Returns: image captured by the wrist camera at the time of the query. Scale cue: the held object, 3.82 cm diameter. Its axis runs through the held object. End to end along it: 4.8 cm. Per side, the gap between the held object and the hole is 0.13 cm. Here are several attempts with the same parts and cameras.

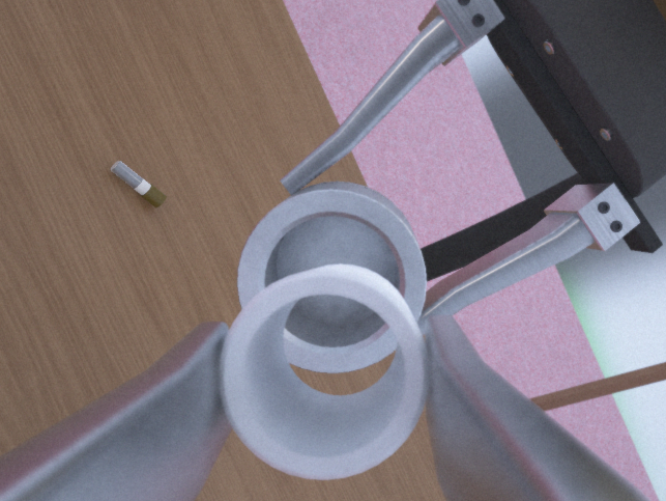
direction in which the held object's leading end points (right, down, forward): [-0.05, 0.01, 1.00]

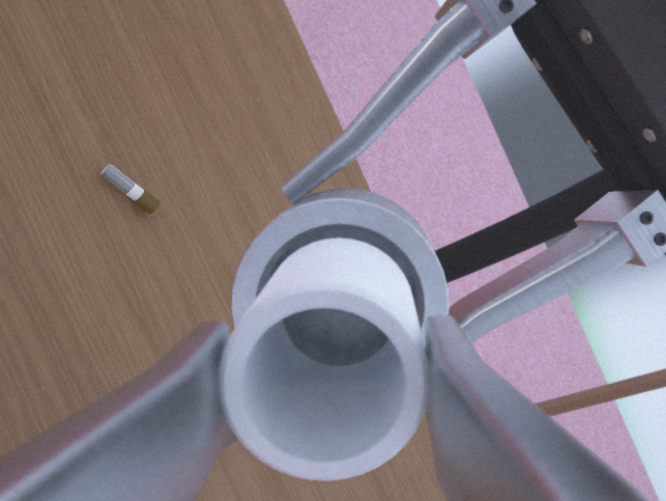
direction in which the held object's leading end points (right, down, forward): [-0.06, -0.17, 0.98]

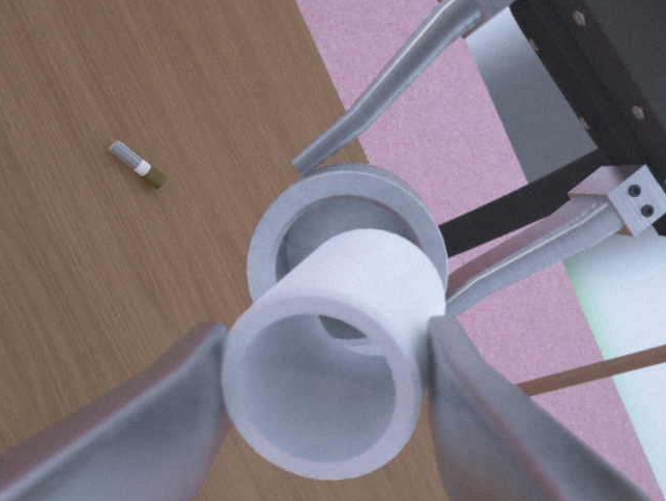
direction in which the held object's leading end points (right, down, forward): [0.14, -0.24, 0.96]

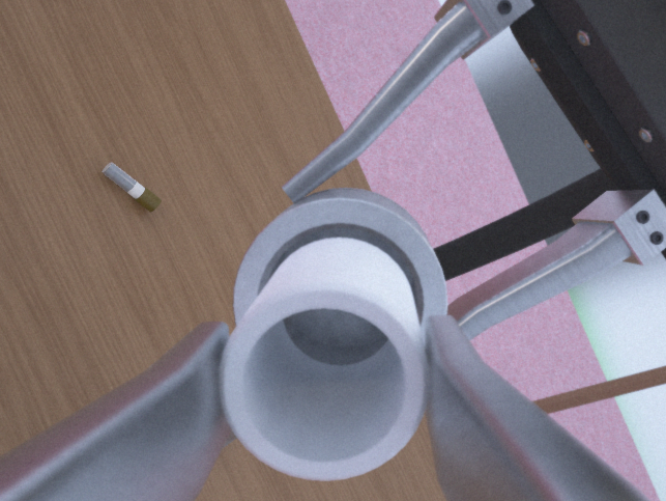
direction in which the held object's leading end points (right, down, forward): [-0.05, -0.17, 0.98]

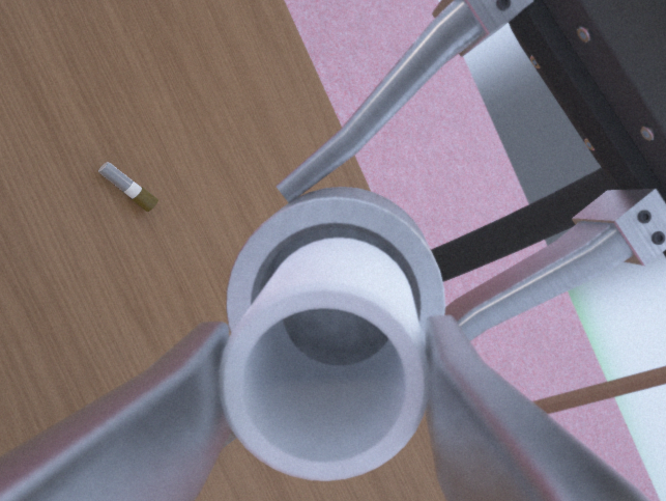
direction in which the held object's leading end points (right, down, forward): [-0.06, -0.17, 0.98]

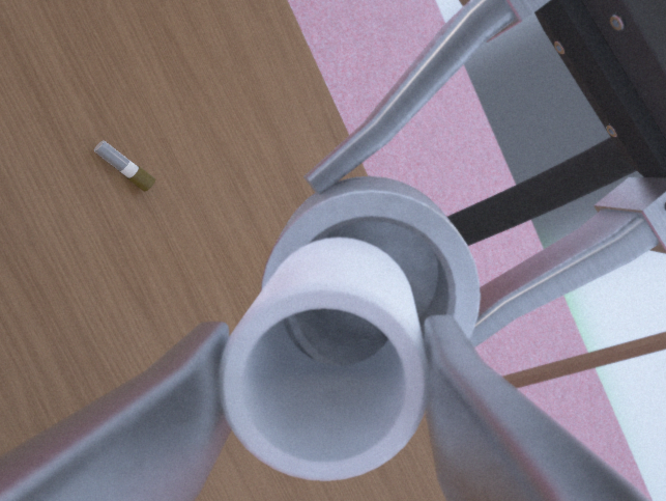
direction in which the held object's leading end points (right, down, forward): [-0.05, -0.17, 0.98]

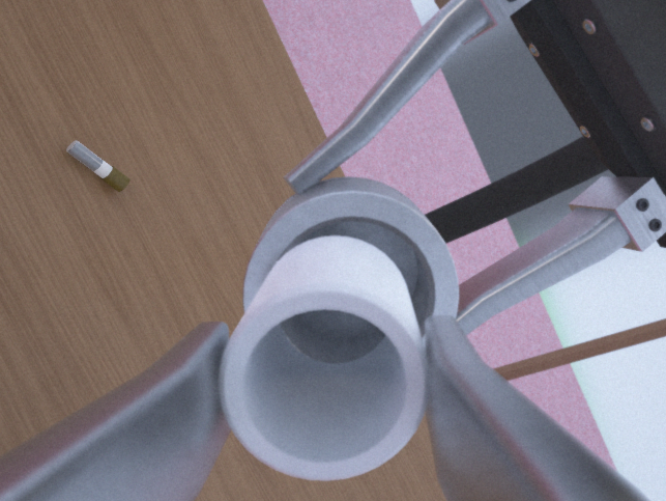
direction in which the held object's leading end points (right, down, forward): [-0.08, -0.19, 0.98]

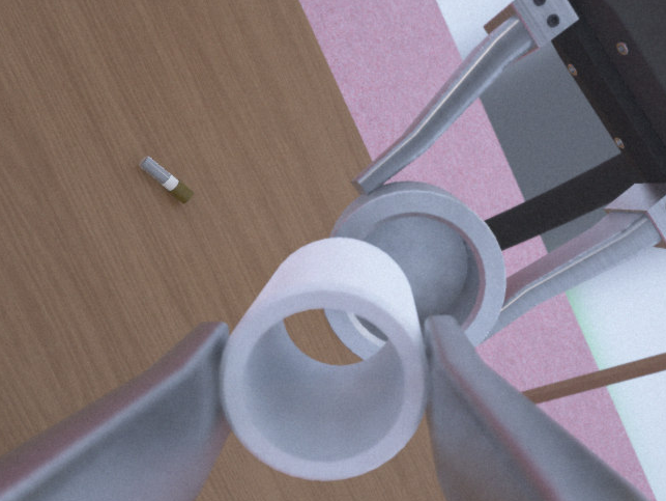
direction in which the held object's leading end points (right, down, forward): [-0.05, -0.17, 0.98]
